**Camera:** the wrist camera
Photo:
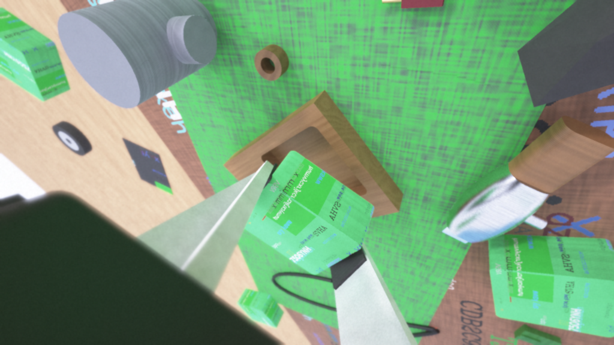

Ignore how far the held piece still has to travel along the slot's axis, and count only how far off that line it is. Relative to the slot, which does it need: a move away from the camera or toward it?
away

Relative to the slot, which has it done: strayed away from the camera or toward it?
toward

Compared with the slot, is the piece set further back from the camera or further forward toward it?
Further forward

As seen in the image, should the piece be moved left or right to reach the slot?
Left

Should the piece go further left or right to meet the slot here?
left

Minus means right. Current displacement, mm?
-8.8 mm

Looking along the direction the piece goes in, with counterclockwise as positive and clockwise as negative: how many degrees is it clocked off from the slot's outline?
20.3°

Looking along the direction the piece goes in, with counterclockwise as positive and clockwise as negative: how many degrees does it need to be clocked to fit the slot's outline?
-20.3°

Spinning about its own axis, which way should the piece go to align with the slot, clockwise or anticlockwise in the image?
It should go clockwise.

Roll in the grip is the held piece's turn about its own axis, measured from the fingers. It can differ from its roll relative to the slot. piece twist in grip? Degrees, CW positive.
-8.9°
